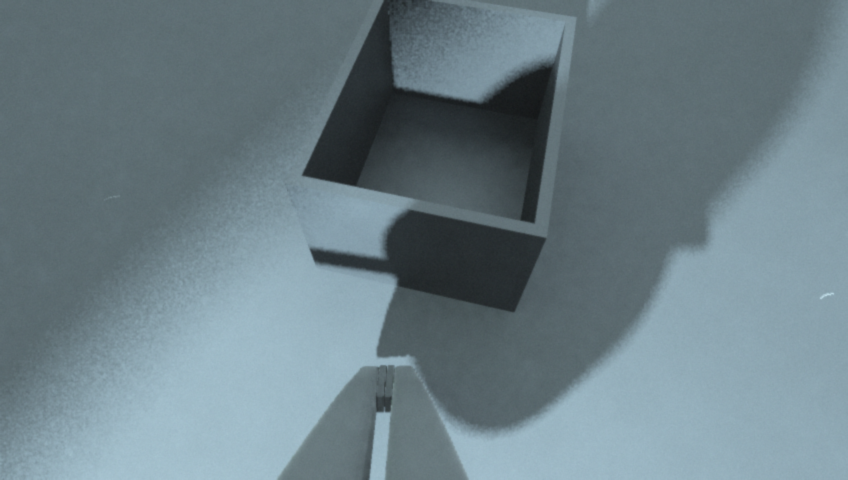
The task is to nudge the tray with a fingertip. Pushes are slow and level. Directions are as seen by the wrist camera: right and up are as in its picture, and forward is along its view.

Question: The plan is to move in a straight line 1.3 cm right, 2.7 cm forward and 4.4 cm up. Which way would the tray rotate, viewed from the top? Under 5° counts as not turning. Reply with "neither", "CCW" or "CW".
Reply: neither
